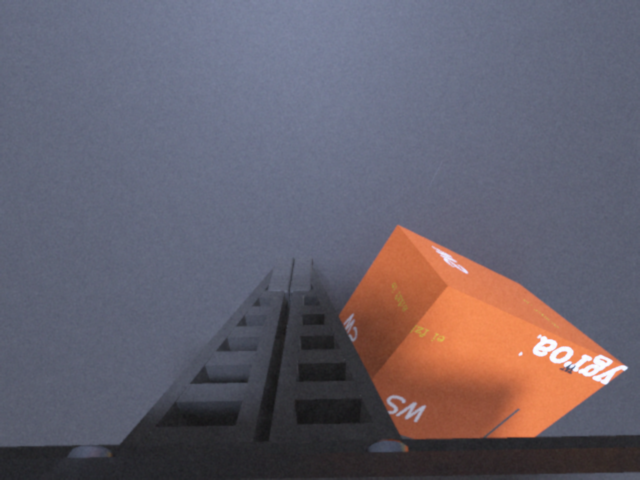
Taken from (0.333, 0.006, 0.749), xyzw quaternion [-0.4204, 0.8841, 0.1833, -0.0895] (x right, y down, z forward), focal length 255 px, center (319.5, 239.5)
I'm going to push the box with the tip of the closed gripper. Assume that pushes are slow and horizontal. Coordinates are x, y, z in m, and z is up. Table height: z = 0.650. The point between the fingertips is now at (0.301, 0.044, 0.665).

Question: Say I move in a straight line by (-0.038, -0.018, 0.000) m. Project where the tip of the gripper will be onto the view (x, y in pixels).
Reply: (391, 308)

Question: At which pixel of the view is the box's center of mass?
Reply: (445, 339)

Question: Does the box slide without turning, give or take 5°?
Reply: Yes
